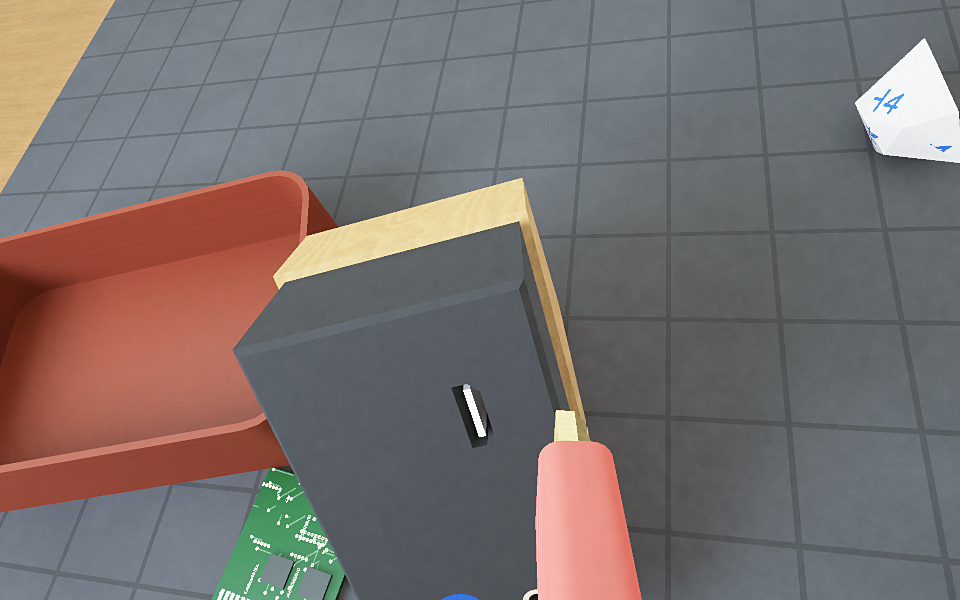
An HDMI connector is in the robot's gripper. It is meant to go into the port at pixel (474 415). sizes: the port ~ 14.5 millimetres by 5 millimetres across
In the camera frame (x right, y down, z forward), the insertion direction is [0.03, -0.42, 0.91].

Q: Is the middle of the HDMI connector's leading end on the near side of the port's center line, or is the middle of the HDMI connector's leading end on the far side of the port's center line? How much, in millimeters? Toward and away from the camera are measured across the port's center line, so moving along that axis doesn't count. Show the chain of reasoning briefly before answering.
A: Tip at (568, 448), port at (474, 415)
Gap along the axis ≈ 23.1 mm
Pushed straight in, it lands at (556, 369)
Its miss has a component of 43.7 px to the near side
Scale that way ≈ 4.51 px/mm
Offset = 43.7 / 4.51 = 9.7 mm
So: 9.7 mm to the near side

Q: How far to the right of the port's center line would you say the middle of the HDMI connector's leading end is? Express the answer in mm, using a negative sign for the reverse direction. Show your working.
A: Tip at (568, 448), port at (474, 415)
Gap along the axis ≈ 23.1 mm
Pushed straight in, it lands at (556, 369)
Its miss has a component of 83.3 px right
Scale that way ≈ 5.32 px/mm
Offset = 83.3 / 5.32 = 15.7 mm
So: 15.7

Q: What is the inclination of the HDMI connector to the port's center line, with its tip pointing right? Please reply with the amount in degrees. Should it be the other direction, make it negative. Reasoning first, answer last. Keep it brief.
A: Tip at (568, 448)
20 mm back along its center line: (579, 551)
If it were straight, that would be at (583, 549)
The difference has a component of 4.3 px left
At about 8.15 px/mm, that's 4.3 / 8.15 = 0.5 mm
Its rear end leans asin(0.5 / 20) = 1° that way, so its tip points right
So: 1

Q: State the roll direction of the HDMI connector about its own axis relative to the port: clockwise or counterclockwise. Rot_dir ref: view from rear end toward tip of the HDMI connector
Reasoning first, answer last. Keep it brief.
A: Across its tip, its midline runs from (553, 447) to (583, 448)
Matched to the port, that would run from (553, 451) to (582, 445)
So it's rolled about 16° clockwise
So: Clockwise

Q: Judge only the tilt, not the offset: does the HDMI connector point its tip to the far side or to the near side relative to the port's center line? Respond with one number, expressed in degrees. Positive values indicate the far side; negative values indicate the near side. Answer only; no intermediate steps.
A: -1
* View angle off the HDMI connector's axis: 38°
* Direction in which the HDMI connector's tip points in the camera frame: [0.06, -0.43, 0.90]
